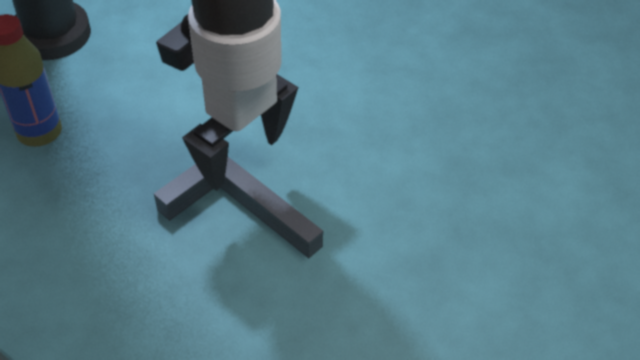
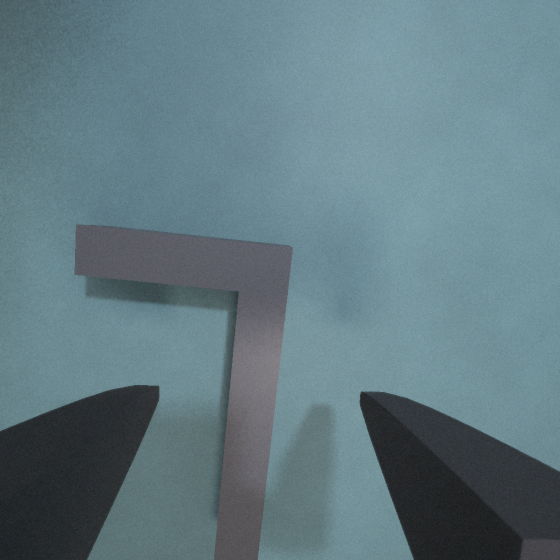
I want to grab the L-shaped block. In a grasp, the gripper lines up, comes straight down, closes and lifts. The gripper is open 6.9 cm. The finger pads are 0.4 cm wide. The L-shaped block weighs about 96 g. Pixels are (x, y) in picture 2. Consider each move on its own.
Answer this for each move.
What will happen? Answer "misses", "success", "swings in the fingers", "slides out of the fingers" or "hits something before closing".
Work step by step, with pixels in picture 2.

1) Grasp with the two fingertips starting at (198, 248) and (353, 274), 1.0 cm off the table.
Way in: a finger hits the L-shaped block at (175, 252).
Answer: hits something before closing

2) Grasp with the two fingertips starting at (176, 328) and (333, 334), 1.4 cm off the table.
Way in: clear.
The fingers overlap it by 1.2 cm from their tips.
Width at the pads: 1.9 cm
Once gripped, the pads press on it head-on.
Weight: about 96 g
Center of mass: (228, 363), 2.0 cm horizontally from the middle of where it's gripped
The pads can hold that.
Answer: success

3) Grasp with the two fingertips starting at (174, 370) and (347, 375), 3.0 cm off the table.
Way in: clear.
Between the pads: nothing. They close 0.3 cm short of it.
Answer: misses

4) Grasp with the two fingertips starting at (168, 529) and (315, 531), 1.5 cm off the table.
Way in: clear.
The fingers overlap it by 1.1 cm from their tips.
Width at the pads: 1.9 cm
Once gripped, the pads press on it head-on.
Weight: about 96 g
Center of mass: (228, 363), 8.2 cm horizontally from the middle of where it's gripped
The pads can hold that.
Answer: success

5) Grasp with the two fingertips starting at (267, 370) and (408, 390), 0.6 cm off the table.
Way in: a finger hits the L-shaped block at (253, 391).
Answer: hits something before closing
